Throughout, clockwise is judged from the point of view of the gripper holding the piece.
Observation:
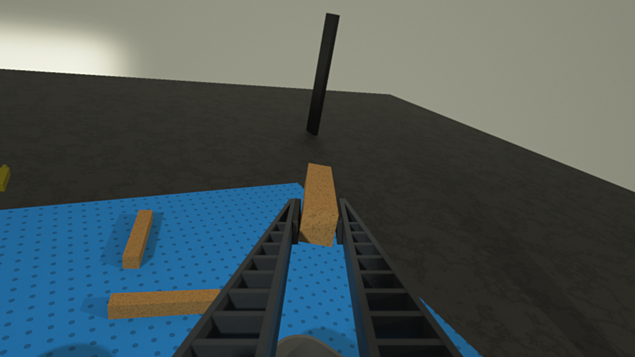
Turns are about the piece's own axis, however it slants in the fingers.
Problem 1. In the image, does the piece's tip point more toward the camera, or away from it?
away
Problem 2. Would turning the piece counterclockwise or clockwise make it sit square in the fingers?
counterclockwise
